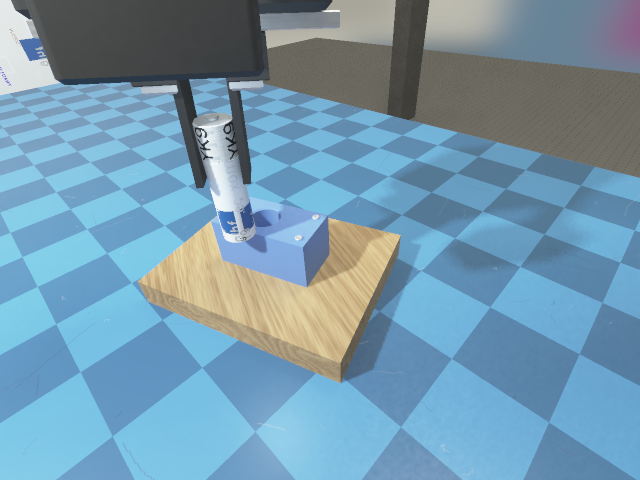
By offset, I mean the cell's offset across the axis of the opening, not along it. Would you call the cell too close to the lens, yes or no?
Yes
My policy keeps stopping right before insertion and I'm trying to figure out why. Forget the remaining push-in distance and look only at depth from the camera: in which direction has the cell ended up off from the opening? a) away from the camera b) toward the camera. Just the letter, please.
b
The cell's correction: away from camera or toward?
Away from the camera.
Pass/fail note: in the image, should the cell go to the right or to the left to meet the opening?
To the right
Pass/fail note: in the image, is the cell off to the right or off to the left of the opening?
Off to the left
